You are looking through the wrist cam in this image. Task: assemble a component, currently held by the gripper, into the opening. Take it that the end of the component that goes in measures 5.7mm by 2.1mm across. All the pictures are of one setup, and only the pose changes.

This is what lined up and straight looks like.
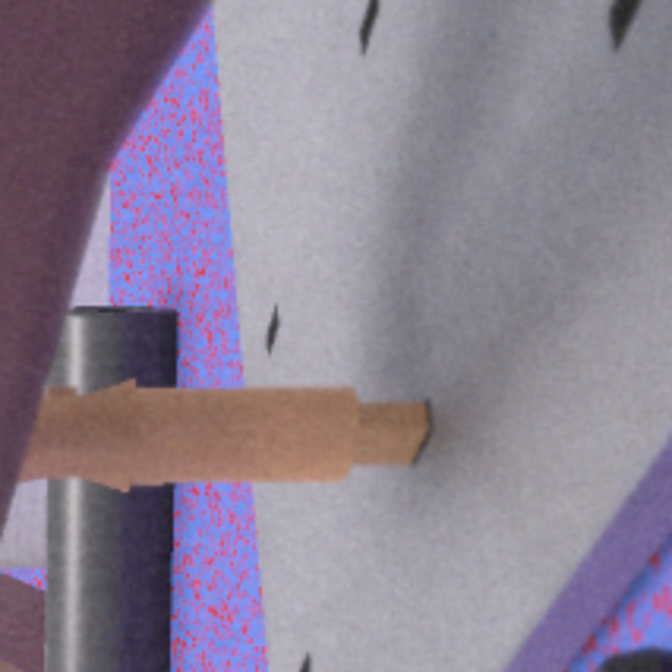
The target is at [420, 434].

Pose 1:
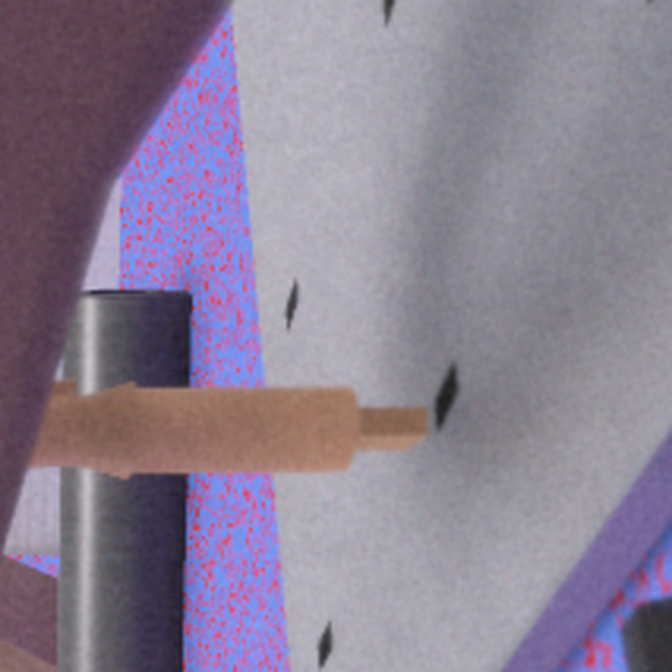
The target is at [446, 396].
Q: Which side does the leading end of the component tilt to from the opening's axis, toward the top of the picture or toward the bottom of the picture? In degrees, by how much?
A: 0°
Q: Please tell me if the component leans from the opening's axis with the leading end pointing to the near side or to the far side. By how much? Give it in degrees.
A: 0°
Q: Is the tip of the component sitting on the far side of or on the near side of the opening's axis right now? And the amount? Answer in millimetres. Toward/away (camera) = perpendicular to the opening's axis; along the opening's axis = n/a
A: Near side, 1.3 mm

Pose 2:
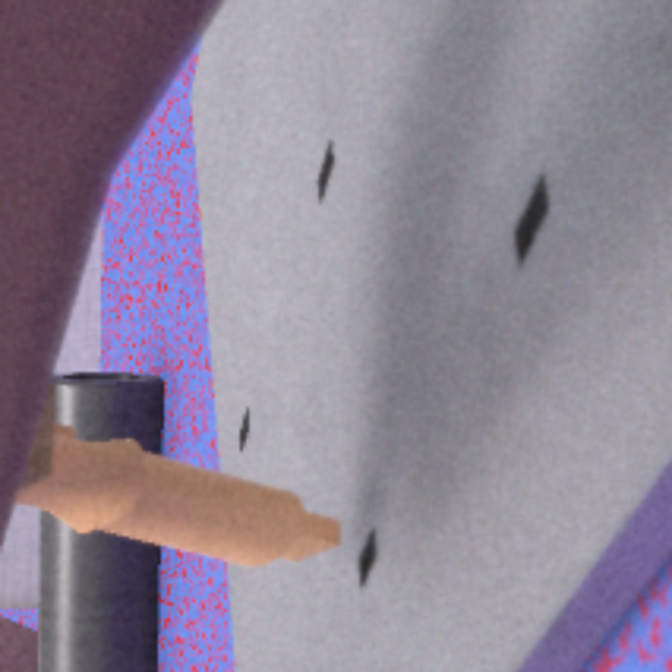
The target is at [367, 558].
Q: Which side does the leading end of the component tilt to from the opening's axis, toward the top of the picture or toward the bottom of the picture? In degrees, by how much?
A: Down, 12°
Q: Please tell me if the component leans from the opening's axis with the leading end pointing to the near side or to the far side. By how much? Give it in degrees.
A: Far side, 27°
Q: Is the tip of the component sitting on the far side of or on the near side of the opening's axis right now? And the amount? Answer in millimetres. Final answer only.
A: Far side, 1.1 mm

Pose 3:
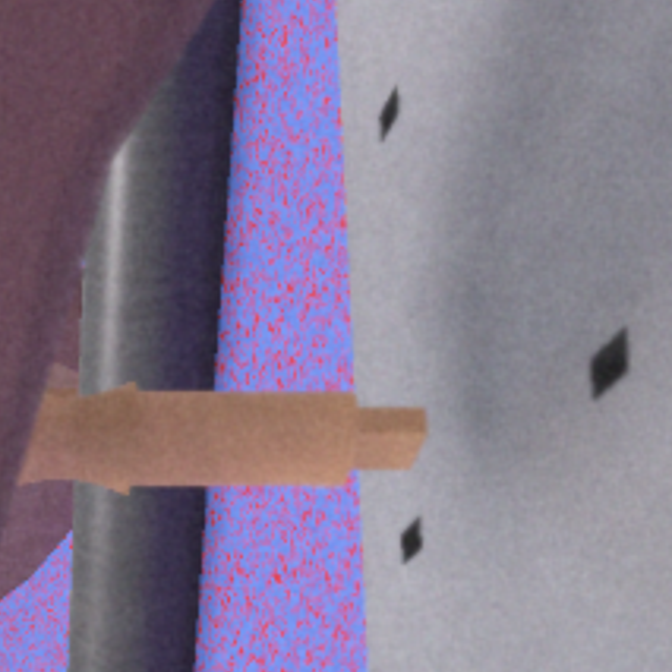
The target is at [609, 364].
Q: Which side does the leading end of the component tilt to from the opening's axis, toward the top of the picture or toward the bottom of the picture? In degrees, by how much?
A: 0°
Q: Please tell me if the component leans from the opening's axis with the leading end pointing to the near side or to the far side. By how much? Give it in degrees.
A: 0°
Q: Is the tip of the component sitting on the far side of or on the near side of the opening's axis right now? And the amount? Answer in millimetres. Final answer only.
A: Far side, 24.4 mm

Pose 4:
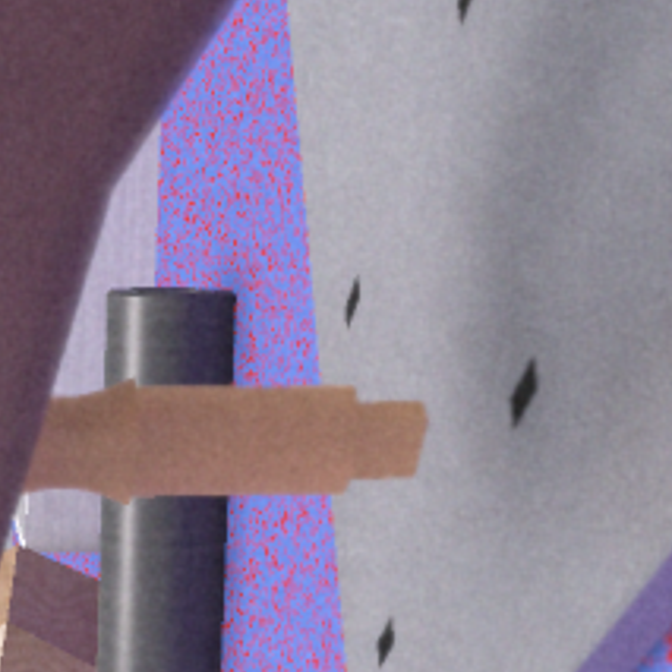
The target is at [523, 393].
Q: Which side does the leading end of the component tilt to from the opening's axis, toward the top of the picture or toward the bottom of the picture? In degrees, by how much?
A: Up, 1°
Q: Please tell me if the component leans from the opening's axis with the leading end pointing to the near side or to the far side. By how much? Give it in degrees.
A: 0°
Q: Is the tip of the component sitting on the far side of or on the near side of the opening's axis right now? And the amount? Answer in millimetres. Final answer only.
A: Near side, 2.6 mm

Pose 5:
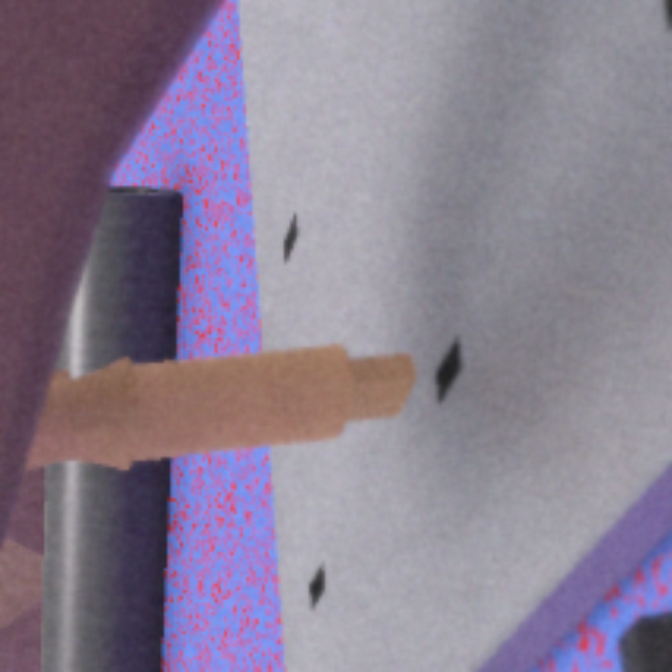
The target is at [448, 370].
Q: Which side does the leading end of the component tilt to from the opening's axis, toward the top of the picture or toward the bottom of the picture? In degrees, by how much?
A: Up, 6°
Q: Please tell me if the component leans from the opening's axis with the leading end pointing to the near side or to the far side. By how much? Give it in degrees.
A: Far side, 4°
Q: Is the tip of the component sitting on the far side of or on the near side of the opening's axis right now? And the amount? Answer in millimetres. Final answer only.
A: Near side, 0.7 mm

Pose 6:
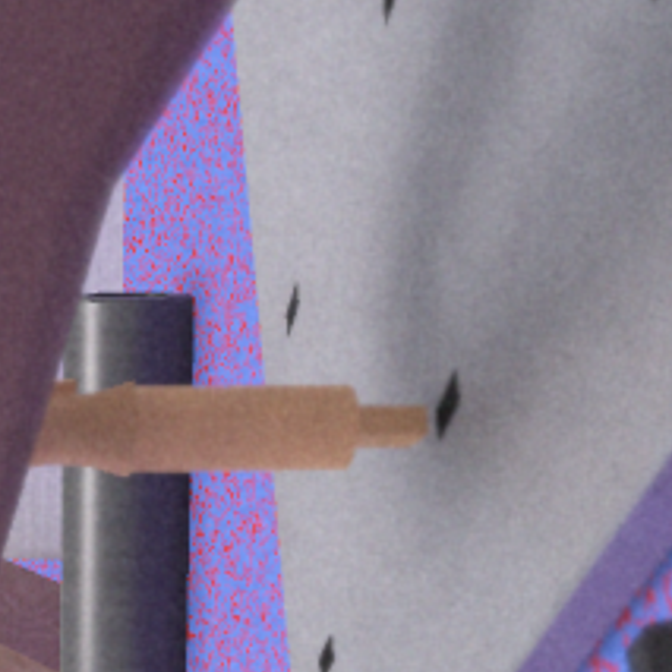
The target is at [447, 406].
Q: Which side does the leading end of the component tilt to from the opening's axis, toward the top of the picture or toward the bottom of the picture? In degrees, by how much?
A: 0°
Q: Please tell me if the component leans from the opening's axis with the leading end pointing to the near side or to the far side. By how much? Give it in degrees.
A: 0°
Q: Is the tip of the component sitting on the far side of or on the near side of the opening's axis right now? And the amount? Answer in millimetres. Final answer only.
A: Far side, 2.7 mm

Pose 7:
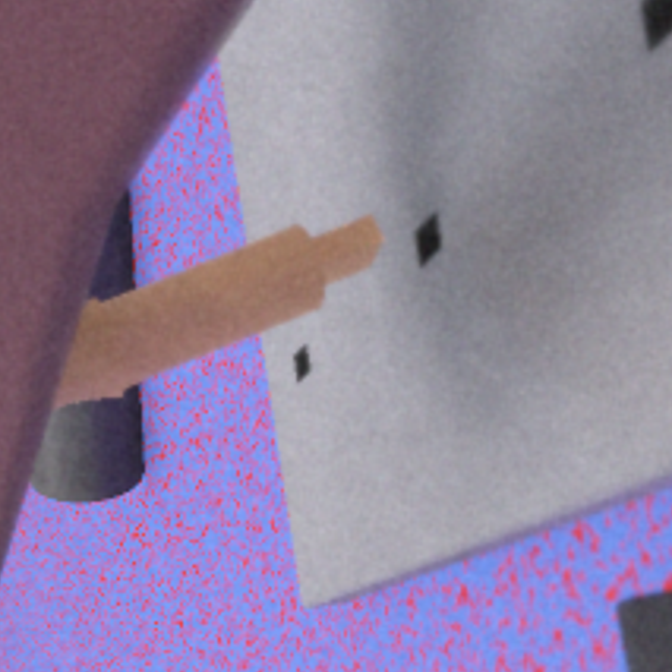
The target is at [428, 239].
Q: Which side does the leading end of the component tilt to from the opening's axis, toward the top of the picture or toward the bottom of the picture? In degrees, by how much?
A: Up, 14°
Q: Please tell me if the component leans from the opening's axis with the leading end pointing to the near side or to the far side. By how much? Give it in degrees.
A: Far side, 3°
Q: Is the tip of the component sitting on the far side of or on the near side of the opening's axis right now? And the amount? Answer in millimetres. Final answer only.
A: Near side, 1.5 mm
